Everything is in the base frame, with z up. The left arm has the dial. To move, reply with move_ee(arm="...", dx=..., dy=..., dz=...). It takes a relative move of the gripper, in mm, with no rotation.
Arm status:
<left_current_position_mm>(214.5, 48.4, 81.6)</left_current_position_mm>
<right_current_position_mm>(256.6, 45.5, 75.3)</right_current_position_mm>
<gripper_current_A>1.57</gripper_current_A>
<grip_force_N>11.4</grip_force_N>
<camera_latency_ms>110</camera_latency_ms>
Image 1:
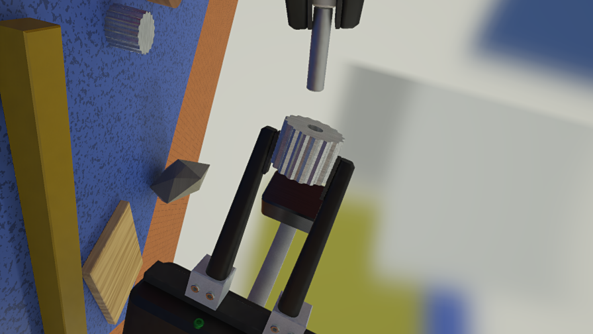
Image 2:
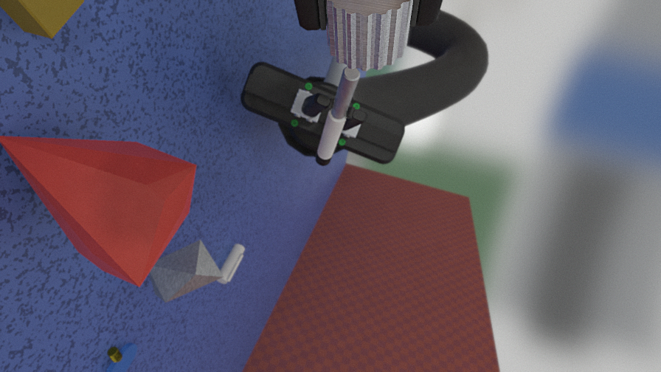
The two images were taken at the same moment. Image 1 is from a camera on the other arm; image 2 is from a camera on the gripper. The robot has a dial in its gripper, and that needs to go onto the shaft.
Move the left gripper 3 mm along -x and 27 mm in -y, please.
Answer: move_ee(arm="left", dx=-3.0, dy=-27.0, dz=0.0)
